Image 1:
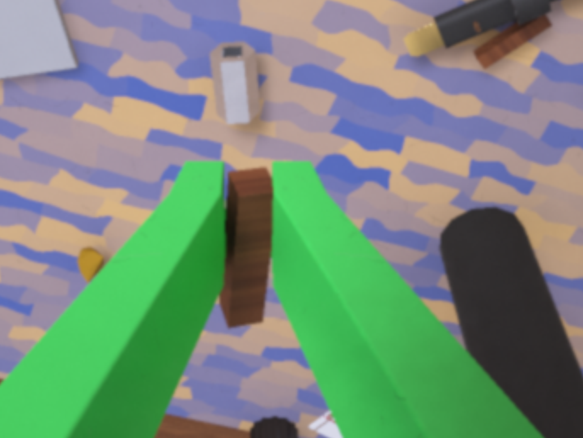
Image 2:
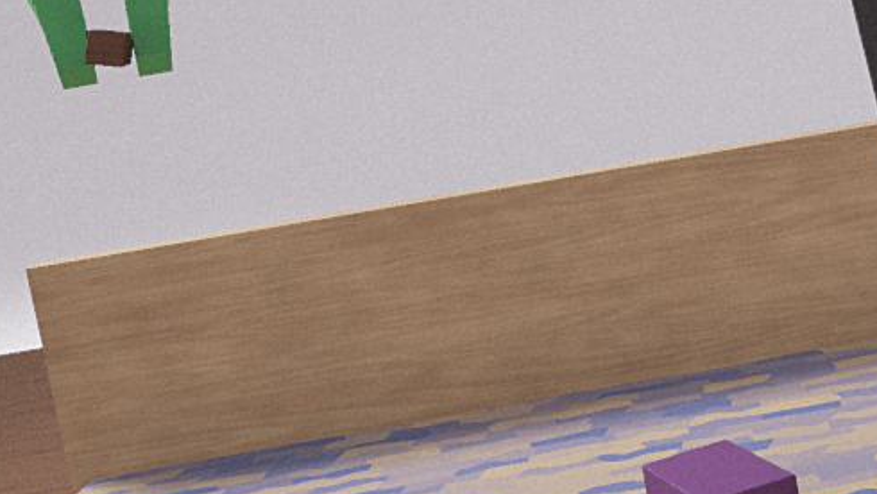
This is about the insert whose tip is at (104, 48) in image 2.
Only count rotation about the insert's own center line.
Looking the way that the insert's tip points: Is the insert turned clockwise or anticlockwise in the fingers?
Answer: anticlockwise

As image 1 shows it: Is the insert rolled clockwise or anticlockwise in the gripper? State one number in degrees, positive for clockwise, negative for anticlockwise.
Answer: -16
